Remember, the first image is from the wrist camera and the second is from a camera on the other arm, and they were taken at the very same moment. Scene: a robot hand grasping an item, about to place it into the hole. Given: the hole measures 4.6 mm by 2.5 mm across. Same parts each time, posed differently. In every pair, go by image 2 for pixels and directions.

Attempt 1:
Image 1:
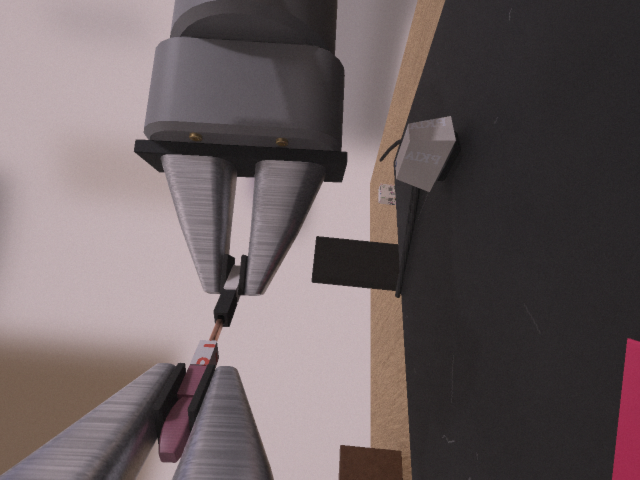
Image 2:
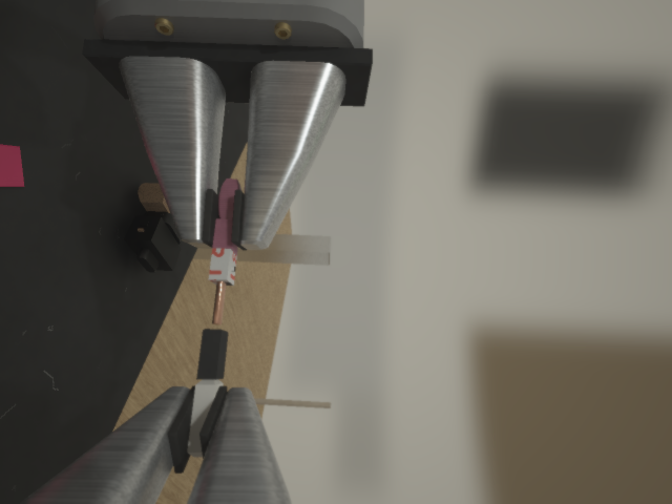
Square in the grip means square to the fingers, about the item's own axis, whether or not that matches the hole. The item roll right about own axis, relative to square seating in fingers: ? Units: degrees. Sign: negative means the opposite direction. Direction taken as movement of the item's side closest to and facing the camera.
0
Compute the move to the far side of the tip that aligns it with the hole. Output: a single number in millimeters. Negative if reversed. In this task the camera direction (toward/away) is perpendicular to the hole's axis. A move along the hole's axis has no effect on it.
0.0
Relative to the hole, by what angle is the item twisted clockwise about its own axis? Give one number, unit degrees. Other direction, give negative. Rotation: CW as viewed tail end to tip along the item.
0
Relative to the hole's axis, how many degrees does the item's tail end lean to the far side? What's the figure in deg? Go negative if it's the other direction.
0
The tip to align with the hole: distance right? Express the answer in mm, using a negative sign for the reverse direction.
0.0
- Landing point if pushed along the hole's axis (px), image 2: (216, 330)
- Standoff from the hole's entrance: 1.6 mm

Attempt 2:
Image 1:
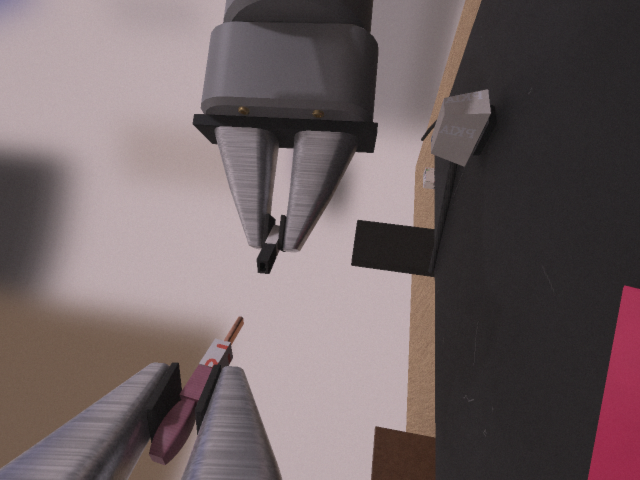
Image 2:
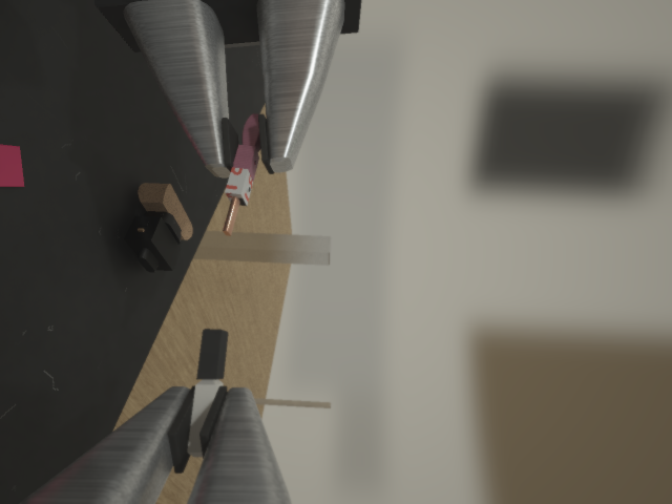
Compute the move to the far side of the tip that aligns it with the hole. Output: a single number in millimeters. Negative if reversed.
-1.4
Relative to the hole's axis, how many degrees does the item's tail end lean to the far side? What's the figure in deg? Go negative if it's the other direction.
1
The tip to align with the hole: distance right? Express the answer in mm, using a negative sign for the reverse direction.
0.1
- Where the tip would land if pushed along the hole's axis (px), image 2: (215, 330)
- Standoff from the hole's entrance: 29.9 mm

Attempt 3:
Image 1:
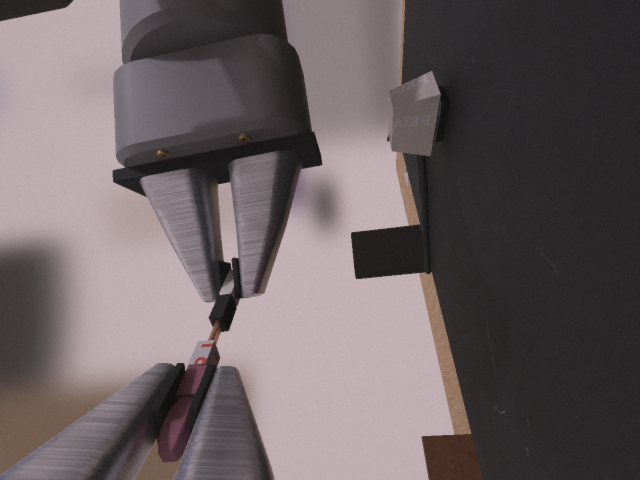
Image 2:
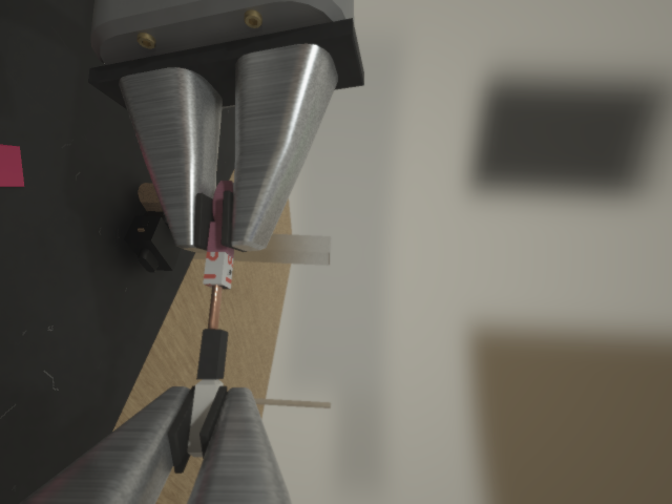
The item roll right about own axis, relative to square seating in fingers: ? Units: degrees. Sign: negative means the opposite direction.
10
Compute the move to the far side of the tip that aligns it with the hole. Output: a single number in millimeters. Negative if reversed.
0.6
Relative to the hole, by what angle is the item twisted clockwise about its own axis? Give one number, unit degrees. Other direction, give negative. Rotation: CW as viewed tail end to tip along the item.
4
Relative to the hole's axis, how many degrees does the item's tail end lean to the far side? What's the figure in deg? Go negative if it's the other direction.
0
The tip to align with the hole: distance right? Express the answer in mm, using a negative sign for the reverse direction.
0.9
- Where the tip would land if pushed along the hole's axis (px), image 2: (212, 329)
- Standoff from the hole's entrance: 0.2 mm

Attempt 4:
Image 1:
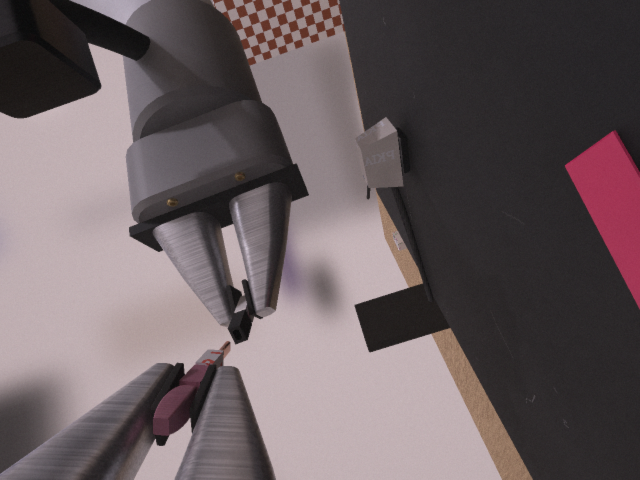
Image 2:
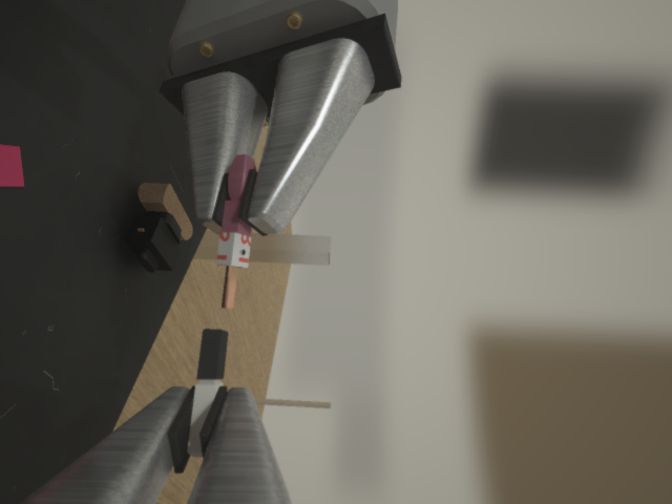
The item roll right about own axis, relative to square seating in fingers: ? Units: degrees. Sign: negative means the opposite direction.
0
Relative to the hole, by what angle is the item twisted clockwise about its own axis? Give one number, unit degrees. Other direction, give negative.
23
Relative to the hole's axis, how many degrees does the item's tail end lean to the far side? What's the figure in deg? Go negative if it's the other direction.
-12
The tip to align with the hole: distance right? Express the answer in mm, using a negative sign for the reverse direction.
-2.4
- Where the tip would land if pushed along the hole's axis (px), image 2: (225, 330)
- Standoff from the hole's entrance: 6.3 mm

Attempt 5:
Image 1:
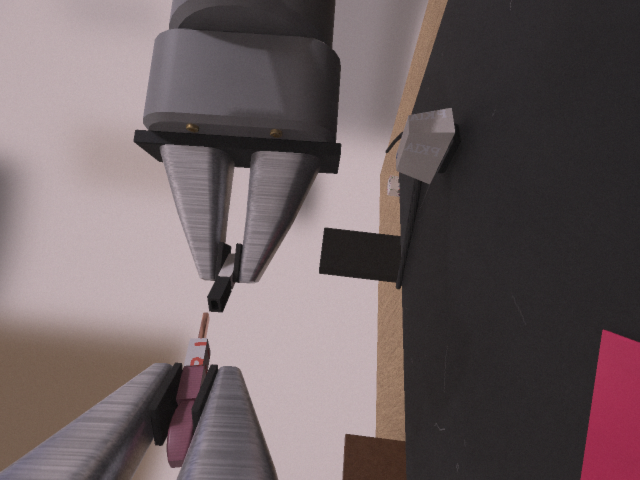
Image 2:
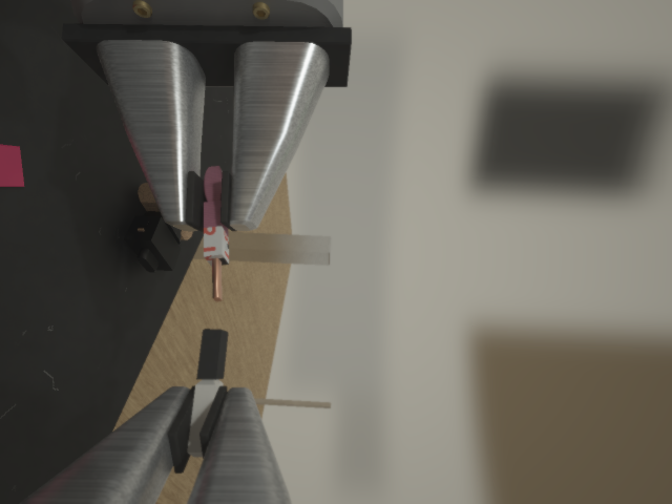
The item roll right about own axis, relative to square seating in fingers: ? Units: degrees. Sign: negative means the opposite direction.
0
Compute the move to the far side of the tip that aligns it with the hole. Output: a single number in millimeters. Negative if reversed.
2.3
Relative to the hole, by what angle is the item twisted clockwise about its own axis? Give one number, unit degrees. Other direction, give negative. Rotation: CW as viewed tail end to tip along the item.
0
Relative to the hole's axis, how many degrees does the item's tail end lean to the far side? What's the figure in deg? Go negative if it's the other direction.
9
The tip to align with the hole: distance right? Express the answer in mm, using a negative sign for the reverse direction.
0.6
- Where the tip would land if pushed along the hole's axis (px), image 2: (213, 329)
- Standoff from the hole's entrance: 8.3 mm
